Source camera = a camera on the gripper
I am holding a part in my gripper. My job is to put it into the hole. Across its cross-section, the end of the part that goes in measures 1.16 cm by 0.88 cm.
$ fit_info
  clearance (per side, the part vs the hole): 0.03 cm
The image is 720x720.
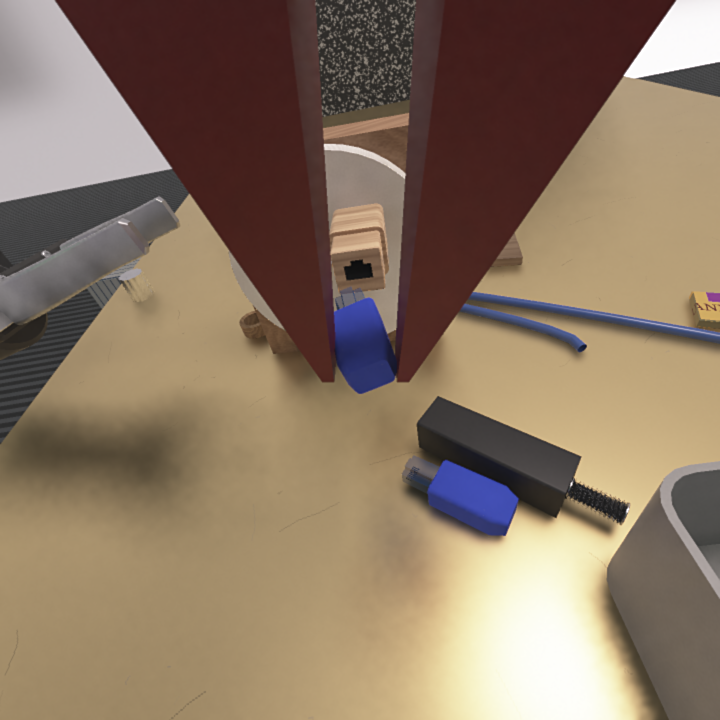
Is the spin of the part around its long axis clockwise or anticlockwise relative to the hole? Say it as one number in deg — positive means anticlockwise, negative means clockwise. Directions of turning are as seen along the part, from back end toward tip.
12

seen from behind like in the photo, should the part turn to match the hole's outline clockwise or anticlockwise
clockwise

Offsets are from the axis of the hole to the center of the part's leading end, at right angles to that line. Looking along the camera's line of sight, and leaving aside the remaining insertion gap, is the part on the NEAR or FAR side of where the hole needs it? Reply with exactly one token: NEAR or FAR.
FAR

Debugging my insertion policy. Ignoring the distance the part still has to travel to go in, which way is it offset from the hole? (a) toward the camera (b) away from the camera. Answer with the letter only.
b

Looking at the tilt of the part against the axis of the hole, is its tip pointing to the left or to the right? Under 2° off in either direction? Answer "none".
left

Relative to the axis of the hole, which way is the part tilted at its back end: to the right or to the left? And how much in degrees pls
10° right

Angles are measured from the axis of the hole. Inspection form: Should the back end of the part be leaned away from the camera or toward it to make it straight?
The back end should be leaned 3° away from the camera.

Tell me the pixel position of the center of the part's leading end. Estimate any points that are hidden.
(350, 298)

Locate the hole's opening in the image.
(358, 271)

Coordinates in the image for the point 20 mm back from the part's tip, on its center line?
(357, 326)

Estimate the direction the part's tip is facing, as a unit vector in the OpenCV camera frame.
[-0.17, -0.63, 0.75]

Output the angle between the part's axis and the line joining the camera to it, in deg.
32

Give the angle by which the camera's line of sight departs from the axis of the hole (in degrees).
30

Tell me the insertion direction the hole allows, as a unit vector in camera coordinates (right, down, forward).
[0.01, -0.68, 0.74]

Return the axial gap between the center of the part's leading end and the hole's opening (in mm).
17.1

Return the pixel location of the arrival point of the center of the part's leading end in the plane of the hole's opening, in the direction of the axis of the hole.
(352, 277)

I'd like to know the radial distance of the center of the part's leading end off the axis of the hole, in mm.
4.1
